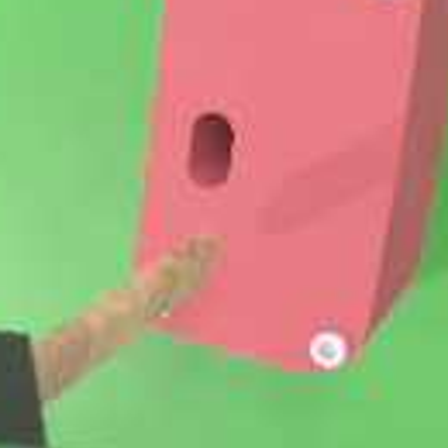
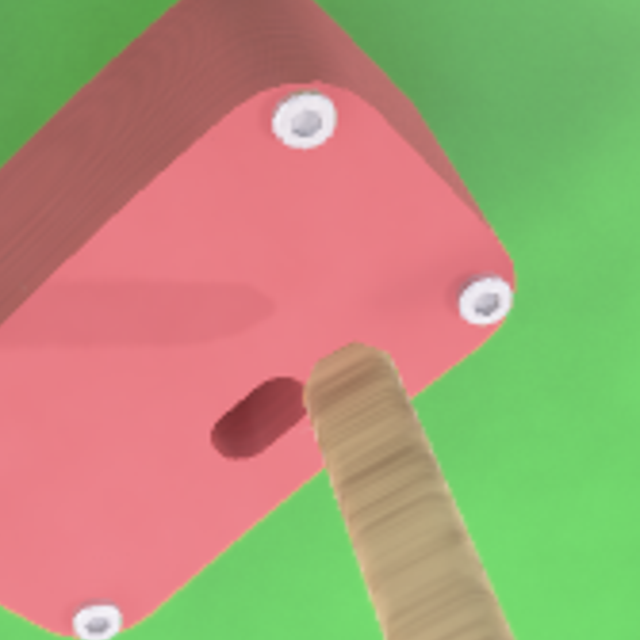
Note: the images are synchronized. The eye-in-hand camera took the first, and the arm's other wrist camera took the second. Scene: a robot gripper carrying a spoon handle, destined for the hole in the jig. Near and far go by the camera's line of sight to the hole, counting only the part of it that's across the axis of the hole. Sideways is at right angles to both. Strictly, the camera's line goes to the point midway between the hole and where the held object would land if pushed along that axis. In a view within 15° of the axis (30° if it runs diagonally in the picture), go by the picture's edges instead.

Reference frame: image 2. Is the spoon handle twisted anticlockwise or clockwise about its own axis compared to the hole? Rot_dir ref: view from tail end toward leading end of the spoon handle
clockwise
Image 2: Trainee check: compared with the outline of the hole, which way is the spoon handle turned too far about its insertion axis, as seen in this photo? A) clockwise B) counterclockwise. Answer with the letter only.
A
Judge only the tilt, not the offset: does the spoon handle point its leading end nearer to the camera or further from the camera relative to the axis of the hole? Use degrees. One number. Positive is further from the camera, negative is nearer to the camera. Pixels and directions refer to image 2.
+1
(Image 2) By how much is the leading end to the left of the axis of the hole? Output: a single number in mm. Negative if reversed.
-10
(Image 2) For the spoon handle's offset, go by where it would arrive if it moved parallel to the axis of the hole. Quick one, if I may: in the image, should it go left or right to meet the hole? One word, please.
left
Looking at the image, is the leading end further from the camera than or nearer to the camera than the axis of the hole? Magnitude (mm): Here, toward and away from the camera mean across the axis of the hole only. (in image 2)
11 mm nearer
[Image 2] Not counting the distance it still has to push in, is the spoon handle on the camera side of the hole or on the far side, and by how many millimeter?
On the camera side, 11 mm.
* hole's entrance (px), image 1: (210, 150)
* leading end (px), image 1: (208, 251)
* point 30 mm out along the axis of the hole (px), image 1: (132, 191)
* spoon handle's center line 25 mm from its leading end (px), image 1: (143, 299)
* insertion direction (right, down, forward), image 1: [0.55, -0.12, 0.83]
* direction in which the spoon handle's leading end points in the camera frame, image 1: [0.54, -0.13, 0.83]
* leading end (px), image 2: (340, 360)
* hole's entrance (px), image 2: (260, 419)
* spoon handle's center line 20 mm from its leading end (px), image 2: (383, 472)
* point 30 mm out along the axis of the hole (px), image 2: (312, 592)
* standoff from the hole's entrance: 9 mm
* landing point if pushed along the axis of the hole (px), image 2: (323, 317)
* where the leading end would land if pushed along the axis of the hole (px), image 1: (227, 237)
